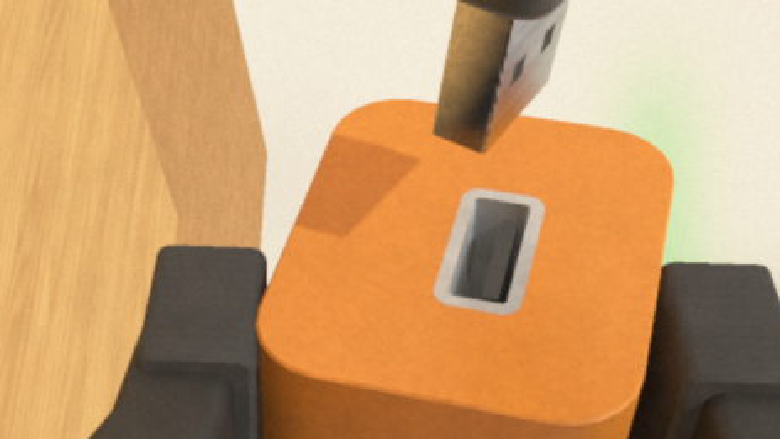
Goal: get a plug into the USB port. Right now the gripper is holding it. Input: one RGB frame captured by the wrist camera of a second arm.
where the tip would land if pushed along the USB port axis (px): (478, 214)
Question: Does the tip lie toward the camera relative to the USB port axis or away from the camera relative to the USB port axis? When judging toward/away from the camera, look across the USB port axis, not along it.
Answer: away
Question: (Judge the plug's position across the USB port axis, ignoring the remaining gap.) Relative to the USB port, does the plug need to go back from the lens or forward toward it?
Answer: Forward toward the lens, 4 mm.
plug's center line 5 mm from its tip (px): (503, 51)
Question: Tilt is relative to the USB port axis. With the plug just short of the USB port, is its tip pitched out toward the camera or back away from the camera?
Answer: Out toward the camera
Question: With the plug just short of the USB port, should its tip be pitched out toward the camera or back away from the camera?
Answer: Back away from the camera
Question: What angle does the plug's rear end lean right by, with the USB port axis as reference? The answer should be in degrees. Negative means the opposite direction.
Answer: 5.2
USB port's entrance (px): (490, 249)
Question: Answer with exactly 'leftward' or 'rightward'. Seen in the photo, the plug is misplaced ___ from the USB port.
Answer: leftward
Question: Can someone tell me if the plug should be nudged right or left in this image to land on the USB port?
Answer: It should be nudged right.
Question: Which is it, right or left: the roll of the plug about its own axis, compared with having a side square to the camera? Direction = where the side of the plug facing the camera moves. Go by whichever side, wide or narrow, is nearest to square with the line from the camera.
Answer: left
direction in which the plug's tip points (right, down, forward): [-0.06, 0.64, 0.76]
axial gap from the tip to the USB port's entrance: 11 mm
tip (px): (490, 108)
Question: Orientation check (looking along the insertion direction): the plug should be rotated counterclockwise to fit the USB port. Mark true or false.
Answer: True
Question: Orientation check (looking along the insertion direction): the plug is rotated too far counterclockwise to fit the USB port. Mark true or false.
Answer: False
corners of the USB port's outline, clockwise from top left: (476, 197), (531, 206), (506, 305), (447, 295)
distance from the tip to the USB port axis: 4 mm
